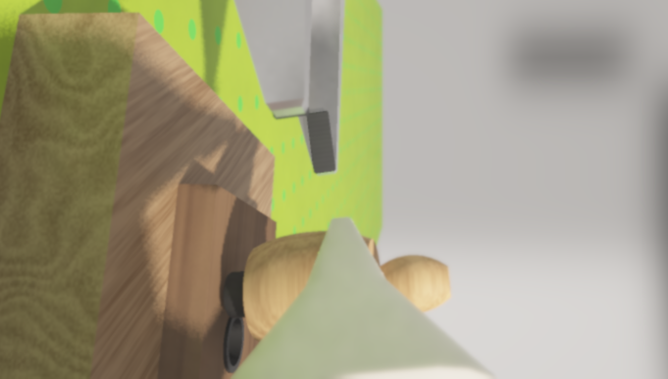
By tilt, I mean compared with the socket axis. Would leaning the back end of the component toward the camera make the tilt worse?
Yes

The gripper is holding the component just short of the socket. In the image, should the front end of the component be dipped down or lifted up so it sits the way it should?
up

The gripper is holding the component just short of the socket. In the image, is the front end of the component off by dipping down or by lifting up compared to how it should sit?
down

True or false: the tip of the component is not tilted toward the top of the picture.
True

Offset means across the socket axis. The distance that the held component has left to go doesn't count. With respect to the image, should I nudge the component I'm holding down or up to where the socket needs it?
down

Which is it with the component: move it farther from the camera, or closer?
Move it farther from the camera, 12 mm.

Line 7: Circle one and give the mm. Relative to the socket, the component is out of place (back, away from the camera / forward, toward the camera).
Forward, toward the camera, 12 mm
